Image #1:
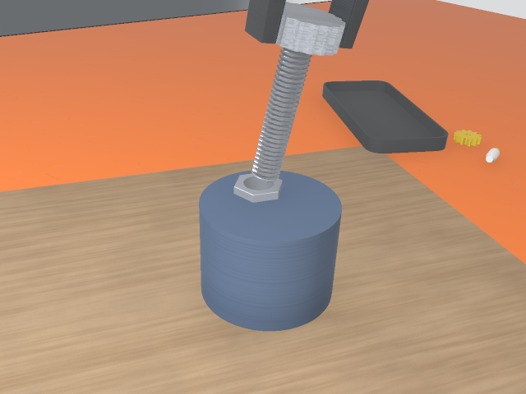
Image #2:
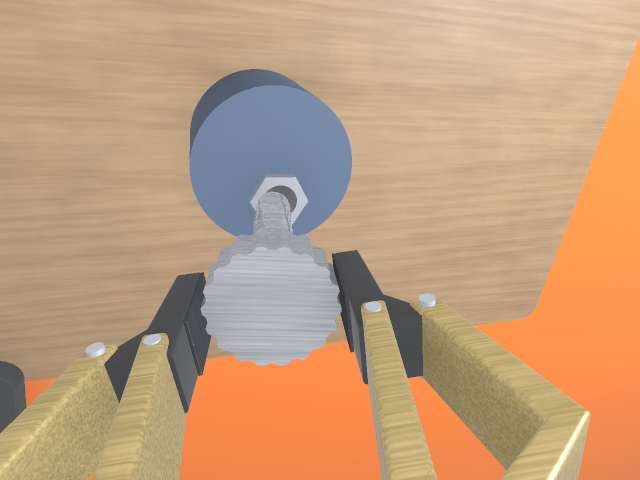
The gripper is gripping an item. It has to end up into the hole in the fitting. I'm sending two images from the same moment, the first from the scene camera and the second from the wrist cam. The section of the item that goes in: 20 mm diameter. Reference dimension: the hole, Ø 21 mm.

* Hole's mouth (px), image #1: (258, 183)
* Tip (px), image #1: (264, 174)
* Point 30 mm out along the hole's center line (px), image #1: (259, 143)
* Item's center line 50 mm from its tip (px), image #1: (282, 108)
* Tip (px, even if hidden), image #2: (273, 207)
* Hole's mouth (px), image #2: (279, 202)
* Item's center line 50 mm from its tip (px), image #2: (272, 240)
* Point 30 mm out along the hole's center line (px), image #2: (289, 223)
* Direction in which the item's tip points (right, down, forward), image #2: [-0.10, -0.39, 0.92]
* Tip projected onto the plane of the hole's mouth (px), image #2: (271, 203)
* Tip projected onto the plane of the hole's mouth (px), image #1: (264, 181)
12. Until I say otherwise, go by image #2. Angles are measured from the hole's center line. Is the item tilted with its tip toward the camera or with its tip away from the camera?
It's tilted 8° with its tip away from the camera.
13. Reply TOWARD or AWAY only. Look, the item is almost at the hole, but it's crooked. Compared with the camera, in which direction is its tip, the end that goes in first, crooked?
AWAY
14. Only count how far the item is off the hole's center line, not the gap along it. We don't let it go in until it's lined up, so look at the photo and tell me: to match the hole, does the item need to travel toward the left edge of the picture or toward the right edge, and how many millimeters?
Toward the right edge, 5 mm
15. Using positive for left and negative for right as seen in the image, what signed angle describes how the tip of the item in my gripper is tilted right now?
-7°
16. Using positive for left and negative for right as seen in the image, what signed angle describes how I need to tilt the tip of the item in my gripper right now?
7°
